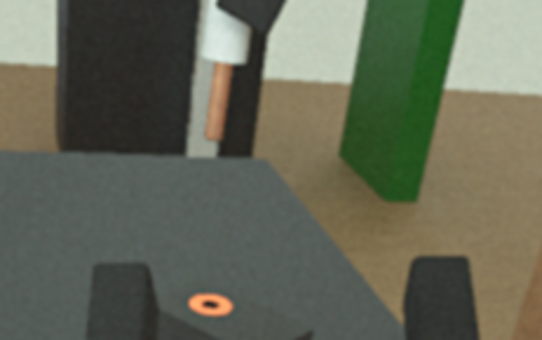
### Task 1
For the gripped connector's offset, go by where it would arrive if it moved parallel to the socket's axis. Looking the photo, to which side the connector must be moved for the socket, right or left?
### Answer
Right
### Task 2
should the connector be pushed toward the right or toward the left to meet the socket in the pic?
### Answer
toward the right
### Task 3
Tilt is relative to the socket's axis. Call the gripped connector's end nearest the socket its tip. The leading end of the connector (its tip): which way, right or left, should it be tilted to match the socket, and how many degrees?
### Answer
Right, 2°
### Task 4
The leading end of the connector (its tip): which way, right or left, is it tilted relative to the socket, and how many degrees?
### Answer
Left, 2°
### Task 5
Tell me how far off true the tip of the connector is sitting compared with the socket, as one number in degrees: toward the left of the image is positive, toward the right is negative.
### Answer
2°
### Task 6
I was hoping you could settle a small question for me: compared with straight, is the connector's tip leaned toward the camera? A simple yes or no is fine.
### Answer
Yes
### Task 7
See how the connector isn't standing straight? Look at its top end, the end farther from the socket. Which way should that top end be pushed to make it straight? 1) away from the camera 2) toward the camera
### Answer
2
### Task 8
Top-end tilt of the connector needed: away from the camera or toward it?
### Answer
The top end needs tilting 5° toward the camera.
